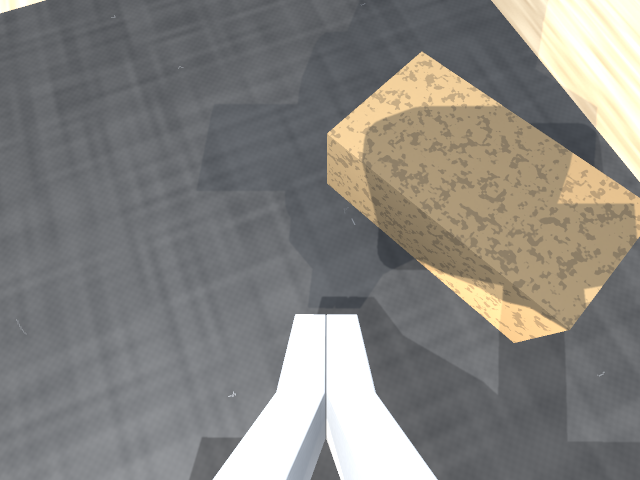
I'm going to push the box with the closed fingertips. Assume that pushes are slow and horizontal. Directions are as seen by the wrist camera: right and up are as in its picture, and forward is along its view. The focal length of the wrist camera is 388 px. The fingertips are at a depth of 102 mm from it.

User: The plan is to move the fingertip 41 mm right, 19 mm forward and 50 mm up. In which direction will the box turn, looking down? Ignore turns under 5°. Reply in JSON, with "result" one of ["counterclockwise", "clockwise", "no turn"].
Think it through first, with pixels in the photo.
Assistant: The push goes from (326, 336) to (456, 159).
In the photo, it goes mostly up.
The center of mass is at (467, 194).
The push's line passes left of the center of mass.
Pushing up, left of the center of mass, turns it clockwise.
Answer: {"result": "clockwise"}
